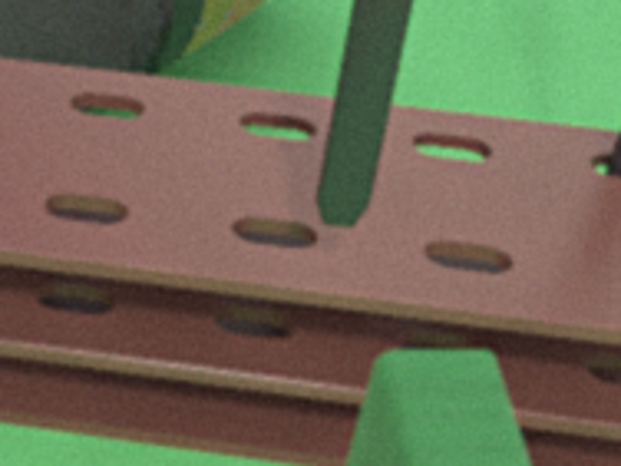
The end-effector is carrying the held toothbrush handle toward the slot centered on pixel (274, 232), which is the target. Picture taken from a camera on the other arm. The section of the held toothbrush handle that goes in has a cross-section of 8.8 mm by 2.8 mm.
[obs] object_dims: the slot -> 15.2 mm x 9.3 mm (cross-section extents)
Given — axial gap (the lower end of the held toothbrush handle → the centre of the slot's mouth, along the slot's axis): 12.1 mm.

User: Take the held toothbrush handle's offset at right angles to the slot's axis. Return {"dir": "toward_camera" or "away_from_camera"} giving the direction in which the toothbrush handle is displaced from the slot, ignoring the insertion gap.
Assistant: {"dir": "toward_camera"}
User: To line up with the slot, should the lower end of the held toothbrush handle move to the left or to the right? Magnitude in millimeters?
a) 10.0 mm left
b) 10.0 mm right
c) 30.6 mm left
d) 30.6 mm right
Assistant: a
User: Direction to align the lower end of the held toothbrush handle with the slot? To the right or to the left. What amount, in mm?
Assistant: 10.0 mm left
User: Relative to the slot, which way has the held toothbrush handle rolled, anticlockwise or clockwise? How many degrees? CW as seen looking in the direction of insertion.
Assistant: Unclear from this view: probably between 22° clockwise and 7° anticlockwise. I'd look again from closer, or from another side.
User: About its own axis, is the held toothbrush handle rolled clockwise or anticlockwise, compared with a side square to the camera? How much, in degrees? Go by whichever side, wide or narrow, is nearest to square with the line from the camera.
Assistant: Can't tell exactly from this view: probably between 15° clockwise and 14° anticlockwise. I'd look again from closer, or from another side.
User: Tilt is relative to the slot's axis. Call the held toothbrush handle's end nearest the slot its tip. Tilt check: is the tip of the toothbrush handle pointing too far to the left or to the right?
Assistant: right
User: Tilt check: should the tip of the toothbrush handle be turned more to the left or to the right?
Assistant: left
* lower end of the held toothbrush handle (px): (338,223)
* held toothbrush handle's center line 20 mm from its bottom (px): (360,111)
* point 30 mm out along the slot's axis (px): (309,73)
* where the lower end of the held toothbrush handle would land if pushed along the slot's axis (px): (322,286)
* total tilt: 2°
